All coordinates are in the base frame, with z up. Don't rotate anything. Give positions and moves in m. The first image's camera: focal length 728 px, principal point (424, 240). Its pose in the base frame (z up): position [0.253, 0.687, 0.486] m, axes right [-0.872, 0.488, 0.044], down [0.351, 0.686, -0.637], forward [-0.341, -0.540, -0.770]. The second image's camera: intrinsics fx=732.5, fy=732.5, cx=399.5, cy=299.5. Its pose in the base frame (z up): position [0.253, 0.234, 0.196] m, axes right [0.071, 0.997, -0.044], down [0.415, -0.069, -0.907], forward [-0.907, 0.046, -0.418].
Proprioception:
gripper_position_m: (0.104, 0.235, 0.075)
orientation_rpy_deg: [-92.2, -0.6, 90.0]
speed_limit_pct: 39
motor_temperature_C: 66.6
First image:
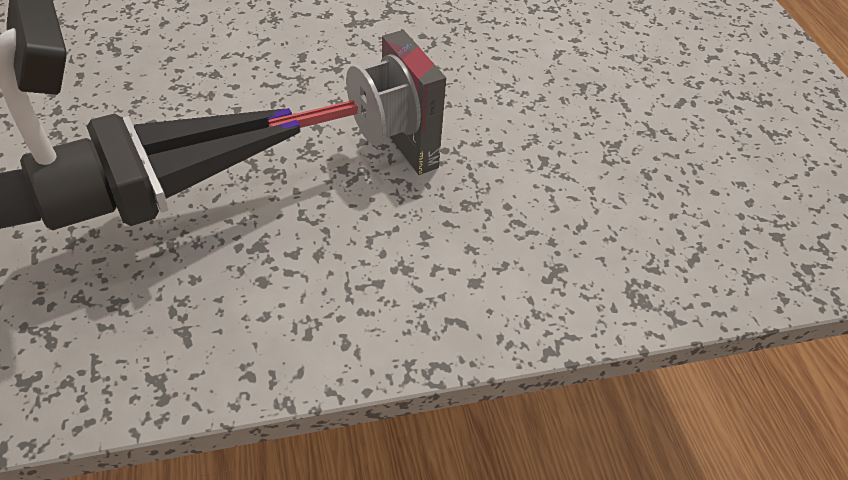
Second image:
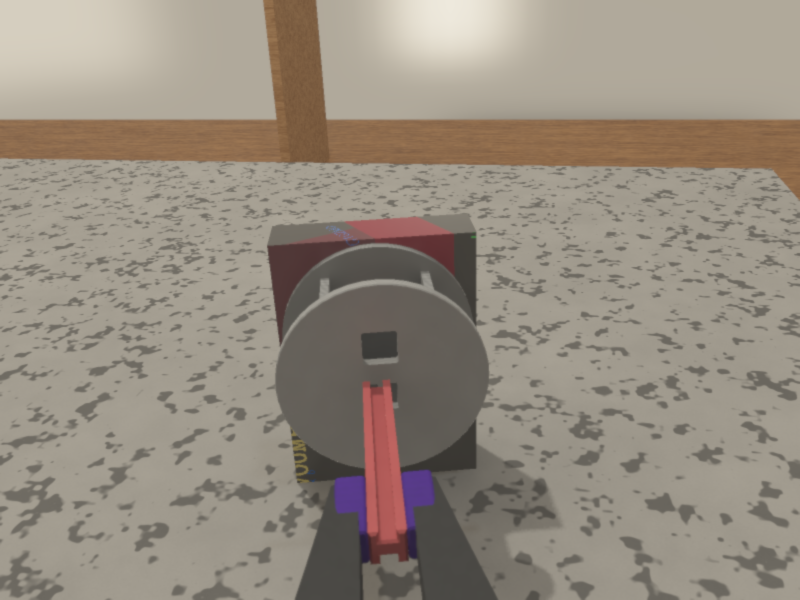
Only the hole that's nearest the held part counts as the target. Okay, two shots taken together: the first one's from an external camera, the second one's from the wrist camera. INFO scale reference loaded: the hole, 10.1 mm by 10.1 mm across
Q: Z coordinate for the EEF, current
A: 0.075
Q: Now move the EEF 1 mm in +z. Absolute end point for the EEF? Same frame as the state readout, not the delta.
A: (0.104, 0.235, 0.076)
